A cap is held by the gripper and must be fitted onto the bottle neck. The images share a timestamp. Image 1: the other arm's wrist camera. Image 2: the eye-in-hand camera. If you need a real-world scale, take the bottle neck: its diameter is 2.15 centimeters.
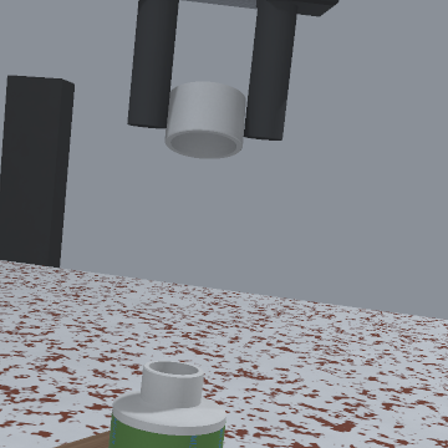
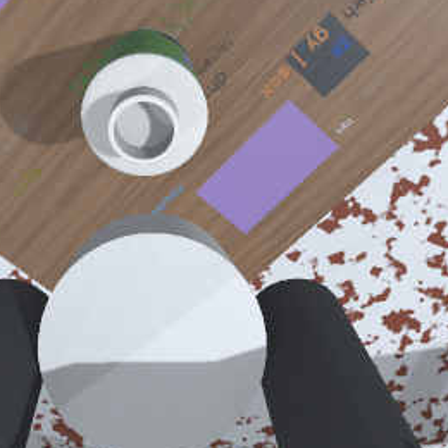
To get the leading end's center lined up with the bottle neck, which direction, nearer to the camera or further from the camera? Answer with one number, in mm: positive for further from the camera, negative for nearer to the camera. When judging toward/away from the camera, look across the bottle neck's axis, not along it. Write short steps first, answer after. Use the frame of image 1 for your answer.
Image 1: leading end at (203, 145), bottle neck at (173, 368)
Image 2: leading end at (150, 301), bottle neck at (143, 131)
Let g be the gap along the axis, d the offset away from image 1's camera, and s the offset to the right in image 1
s ≈ 2.4 mm
In image 1 it looks 75.1 mm out along the axis: 0.97 g + 0.24 d = 75.1
In image 2 it looks 25.1 mm out along the axis: 0.3 g - 0.95 d + 0.06 s = 25.1
Solving: g = 77.8 mm, d = -1.7 mm
Answer: +1.7
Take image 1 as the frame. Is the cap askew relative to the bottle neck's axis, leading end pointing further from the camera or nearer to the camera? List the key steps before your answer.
If it were straight, the cap would be seen about 93° from end-on
It's seen about 111° from end-on
Its tail end leans 111 - 93 = 18° further from the camera, so its leading end points nearer to the camera
Answer: nearer
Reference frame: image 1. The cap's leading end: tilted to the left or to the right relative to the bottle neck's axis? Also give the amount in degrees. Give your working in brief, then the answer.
Leading end at (203, 145)
10 mm back along its center line: (205, 117)
If it were straight, that would be at (206, 115)
The difference has a component of 0.7 px to the left
At about 2.97 px/mm, that's 0.7 / 2.97 = 0.2 mm
Its tail end leans asin(0.2 / 10) = 1° that way, so its leading end points to the right
Answer: 1° right
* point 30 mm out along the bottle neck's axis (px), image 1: (182, 283)
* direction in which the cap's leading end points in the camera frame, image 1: [-0.09, 0.98, -0.20]
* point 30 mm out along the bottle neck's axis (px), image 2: (141, 169)
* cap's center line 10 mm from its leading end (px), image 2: (151, 325)
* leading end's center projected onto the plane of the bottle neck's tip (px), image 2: (151, 137)
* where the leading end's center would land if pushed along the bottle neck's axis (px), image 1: (180, 369)
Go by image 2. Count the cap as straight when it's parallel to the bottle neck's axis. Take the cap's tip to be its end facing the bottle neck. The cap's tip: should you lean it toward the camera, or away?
toward
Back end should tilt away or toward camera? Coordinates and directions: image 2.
away
